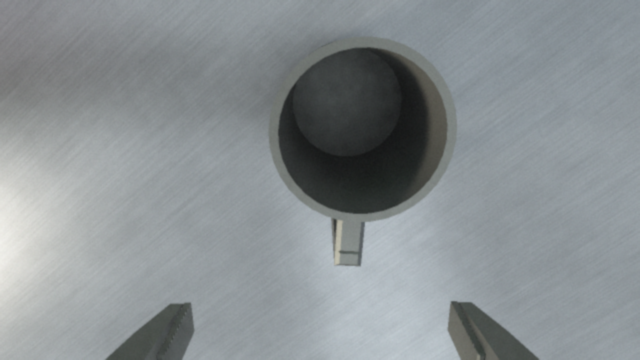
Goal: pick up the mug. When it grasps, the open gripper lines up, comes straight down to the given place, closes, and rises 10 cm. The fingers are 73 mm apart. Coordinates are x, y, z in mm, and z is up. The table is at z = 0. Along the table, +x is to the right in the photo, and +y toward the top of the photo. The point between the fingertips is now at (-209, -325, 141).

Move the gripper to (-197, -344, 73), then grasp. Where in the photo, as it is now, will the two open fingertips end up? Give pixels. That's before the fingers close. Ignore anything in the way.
(267, 257) and (427, 256)

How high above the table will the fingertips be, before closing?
73 mm

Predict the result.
It's held firmly, and lifts cleanly.

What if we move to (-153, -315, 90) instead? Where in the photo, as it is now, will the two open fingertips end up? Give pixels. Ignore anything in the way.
(369, 213) and (553, 212)

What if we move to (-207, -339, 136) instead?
(209, 344) and (446, 342)

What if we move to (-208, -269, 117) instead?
(201, 106) and (446, 105)

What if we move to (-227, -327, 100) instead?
(178, 253) and (369, 252)
